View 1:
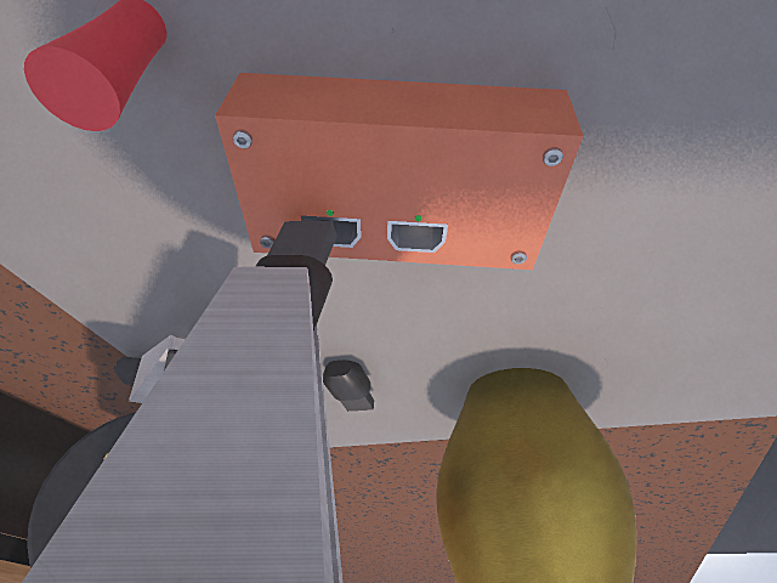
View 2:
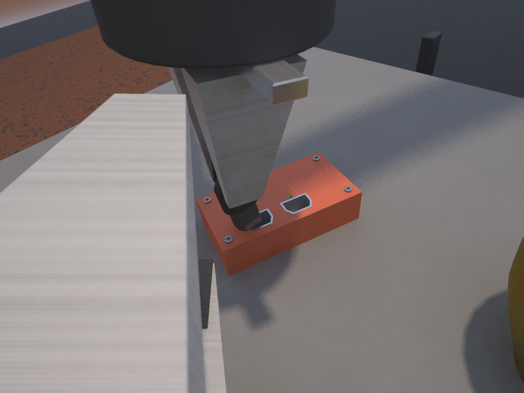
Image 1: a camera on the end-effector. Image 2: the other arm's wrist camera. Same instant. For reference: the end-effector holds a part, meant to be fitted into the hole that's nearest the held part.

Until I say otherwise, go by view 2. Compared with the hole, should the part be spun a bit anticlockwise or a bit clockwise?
clockwise
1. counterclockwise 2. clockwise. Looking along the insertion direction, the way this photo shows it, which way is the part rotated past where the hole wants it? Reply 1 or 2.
1
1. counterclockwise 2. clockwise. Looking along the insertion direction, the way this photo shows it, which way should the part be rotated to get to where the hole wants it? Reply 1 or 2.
2
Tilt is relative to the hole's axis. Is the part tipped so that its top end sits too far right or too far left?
left
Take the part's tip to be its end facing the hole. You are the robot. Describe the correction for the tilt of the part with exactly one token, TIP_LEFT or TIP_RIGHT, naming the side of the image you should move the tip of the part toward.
TIP_LEFT
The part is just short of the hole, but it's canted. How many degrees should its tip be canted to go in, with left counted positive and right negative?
+7°
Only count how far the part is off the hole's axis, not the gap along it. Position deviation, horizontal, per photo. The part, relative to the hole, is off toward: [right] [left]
Left
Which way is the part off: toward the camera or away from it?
Toward the camera, 1.1 mm.
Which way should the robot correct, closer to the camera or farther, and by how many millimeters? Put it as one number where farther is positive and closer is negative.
+1.1 mm
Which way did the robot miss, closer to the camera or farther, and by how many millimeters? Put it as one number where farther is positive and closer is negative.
-1.1 mm
